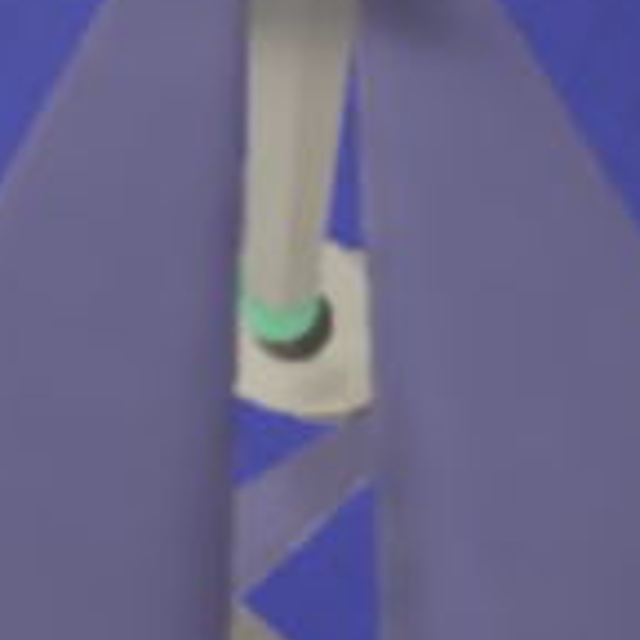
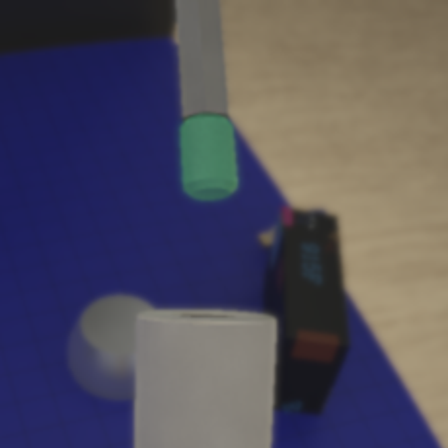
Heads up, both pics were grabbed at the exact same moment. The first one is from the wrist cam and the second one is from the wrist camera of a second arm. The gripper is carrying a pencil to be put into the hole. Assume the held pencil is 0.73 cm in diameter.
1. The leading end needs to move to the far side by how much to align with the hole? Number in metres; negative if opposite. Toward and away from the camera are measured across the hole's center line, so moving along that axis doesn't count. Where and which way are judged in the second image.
-0.0014

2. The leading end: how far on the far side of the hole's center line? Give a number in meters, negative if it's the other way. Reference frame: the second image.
0.0014

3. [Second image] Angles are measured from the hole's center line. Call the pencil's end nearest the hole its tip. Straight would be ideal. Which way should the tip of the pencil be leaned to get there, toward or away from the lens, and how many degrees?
Away from the lens, 15°

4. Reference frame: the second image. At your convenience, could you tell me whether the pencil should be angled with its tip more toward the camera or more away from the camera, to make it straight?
Away
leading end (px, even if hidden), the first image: x=279, y=306
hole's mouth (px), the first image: x=292, y=322
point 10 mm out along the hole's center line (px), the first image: x=277, y=316
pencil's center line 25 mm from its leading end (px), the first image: x=285, y=228
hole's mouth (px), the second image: x=206, y=314
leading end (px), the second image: x=210, y=194
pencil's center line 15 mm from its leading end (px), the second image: x=204, y=95
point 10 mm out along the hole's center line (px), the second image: x=208, y=240
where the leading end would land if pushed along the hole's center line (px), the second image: x=207, y=313
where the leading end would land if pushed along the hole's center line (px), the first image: x=304, y=316
